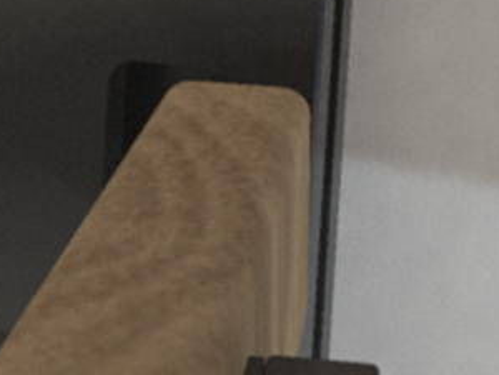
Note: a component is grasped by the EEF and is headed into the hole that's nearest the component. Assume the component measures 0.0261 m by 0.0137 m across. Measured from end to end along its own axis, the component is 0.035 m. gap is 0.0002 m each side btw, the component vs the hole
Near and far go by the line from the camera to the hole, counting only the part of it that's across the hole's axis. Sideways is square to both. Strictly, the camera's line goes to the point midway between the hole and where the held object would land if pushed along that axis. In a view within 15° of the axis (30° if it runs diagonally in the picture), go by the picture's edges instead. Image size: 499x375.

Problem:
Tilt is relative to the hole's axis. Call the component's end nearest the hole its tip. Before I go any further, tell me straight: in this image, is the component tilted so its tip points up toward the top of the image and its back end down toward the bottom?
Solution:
Yes
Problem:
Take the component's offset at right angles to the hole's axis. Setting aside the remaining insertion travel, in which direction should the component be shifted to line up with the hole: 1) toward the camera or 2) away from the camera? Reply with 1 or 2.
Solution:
2
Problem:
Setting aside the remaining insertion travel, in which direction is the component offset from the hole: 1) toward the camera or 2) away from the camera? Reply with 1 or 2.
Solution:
1
